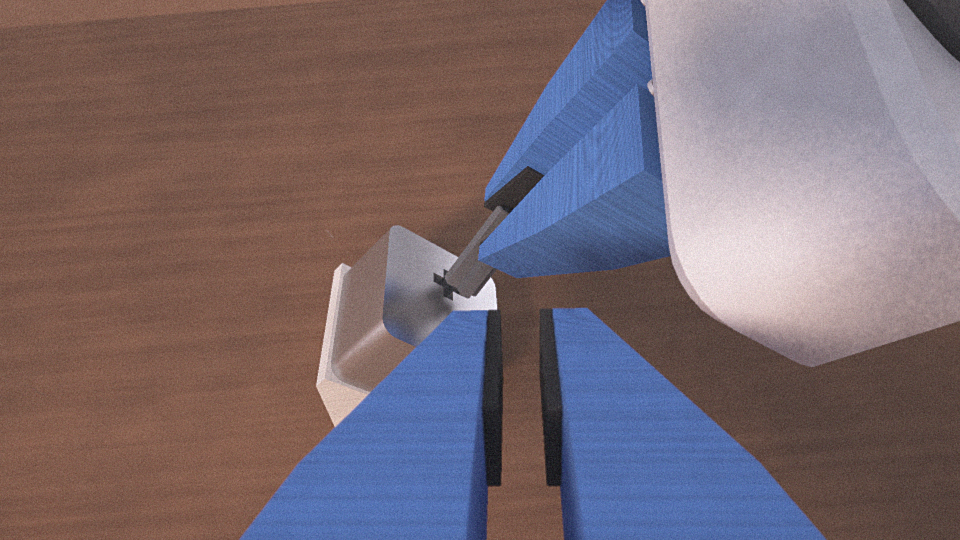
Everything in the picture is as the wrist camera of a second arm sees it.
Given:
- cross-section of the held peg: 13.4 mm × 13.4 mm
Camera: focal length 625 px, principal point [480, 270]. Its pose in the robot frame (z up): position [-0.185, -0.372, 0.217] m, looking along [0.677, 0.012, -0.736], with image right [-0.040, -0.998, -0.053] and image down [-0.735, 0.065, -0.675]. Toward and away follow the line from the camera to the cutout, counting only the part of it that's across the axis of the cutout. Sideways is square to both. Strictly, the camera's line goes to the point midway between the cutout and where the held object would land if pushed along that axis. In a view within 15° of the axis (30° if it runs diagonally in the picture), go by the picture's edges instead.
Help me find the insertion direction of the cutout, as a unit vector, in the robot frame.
[0.00, 0.69, -0.73]
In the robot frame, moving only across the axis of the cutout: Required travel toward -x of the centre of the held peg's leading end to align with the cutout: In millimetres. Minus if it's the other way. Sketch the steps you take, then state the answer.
Move toward the bottom of the picture ≈ -3.5 mm, along [-0.59, -0.59, -0.56]
Move away from the viewer ≈ 3.3 mm, along [0.81, -0.42, -0.40]
x: -3.5 × -0.59 + 3.3 × 0.81 = 4.7 mm
=> -4.7
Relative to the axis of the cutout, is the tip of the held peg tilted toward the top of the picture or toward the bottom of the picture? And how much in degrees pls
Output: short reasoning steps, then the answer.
Tip at [459, 287]
10 mm back along its center line: [475, 266]
If it were straight, that would be at [476, 273]
The difference has a component of 5.8 px toward the top of the picture
At about 2.78 px/mm, that's 5.8 / 2.78 = 2.1 mm
Its tail end leans asin(2.1 / 10) = 12° that way, so its tip points toward the bottom of the picture
=> down, 12°
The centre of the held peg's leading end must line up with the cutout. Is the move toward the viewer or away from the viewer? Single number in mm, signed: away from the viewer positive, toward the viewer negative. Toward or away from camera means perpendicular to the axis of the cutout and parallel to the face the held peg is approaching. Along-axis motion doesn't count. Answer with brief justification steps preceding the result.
Tip at [459, 287], cutout at [448, 284]
Gap along the axis ≈ 5.3 mm
Pushed straight in, it lands at [450, 295]
Its miss has a component of 5.2 px toward the viewer
Scale that way ≈ 1.59 px/mm
Offset = 5.2 / 1.59 = 3.3 mm
=> 3.3
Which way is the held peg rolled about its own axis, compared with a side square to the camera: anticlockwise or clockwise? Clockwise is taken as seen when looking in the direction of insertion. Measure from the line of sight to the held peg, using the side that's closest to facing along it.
anticlockwise
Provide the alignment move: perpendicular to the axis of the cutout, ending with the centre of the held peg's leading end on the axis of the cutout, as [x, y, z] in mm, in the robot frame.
[4.7, 0.7, 0.6]
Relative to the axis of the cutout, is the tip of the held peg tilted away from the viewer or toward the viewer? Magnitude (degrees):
toward, 16°
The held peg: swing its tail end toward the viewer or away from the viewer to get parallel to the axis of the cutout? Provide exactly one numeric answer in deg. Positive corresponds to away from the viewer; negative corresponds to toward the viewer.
-16
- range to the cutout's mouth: 23.5 cm
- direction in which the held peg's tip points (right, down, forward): [-0.59, 0.76, 0.28]
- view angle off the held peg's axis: 71°
